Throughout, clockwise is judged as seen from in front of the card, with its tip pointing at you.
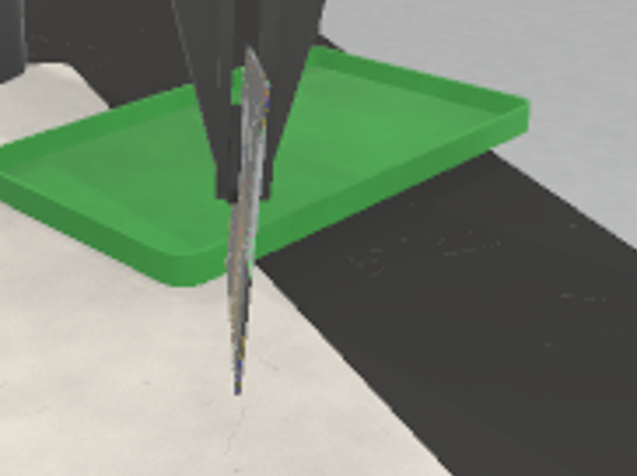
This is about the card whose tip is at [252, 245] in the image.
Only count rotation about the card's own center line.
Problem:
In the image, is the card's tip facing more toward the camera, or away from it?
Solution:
toward

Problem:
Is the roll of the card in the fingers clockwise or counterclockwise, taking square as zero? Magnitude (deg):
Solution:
clockwise, 2°
